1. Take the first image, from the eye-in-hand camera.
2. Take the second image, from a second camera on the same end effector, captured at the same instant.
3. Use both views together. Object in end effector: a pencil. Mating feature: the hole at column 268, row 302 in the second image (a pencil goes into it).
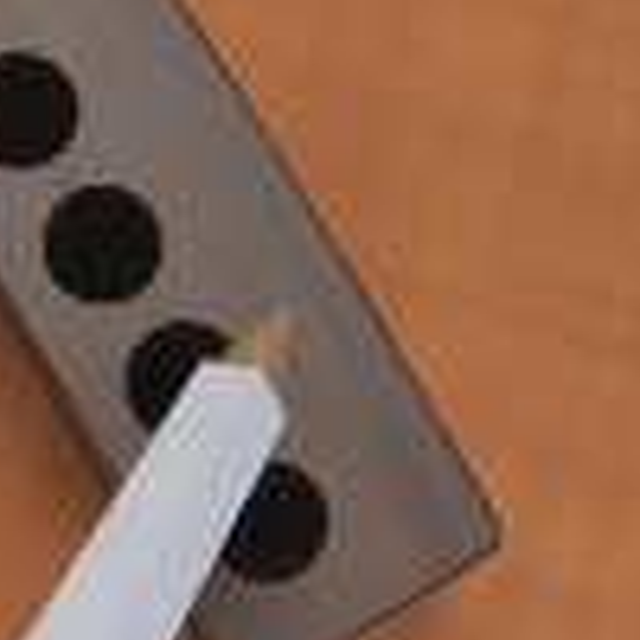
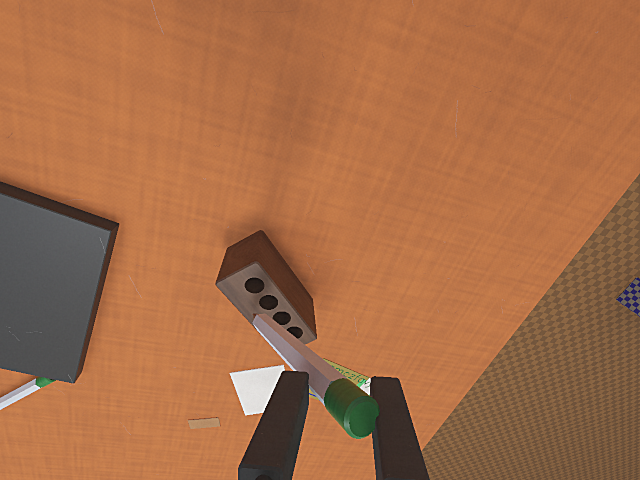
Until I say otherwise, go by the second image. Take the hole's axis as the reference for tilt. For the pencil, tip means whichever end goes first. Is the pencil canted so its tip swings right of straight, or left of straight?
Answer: Left

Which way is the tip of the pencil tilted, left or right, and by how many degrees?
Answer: Left, 13 degrees

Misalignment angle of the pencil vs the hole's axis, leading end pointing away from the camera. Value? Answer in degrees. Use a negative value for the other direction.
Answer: 32

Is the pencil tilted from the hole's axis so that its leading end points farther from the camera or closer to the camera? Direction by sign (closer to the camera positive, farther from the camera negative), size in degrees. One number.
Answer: -32

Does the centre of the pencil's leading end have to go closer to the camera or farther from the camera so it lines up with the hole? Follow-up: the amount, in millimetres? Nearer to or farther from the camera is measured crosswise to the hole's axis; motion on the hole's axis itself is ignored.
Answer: Closer, 8 mm

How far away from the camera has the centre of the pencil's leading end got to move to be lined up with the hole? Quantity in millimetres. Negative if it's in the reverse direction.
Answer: -8

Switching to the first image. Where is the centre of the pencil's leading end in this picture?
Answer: (285, 313)

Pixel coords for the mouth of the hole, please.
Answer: (185, 382)

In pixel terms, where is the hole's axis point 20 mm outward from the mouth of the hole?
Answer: (195, 363)

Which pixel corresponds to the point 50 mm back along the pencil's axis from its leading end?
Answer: (152, 547)

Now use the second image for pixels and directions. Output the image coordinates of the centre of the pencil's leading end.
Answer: (253, 314)

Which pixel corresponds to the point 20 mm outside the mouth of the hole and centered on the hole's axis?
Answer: (266, 323)

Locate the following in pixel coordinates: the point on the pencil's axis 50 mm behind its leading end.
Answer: (272, 332)

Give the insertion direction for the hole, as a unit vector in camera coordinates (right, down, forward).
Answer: [-0.09, -0.48, 0.87]

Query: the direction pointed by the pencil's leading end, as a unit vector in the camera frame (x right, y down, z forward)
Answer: [-0.39, 0.03, 0.92]

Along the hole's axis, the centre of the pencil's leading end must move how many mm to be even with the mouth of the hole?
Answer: 4 mm

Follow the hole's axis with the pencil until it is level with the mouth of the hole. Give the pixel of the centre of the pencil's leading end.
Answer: (254, 310)

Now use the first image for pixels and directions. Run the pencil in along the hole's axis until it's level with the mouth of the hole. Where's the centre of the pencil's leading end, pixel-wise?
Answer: (282, 317)

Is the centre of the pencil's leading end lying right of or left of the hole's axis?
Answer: Right
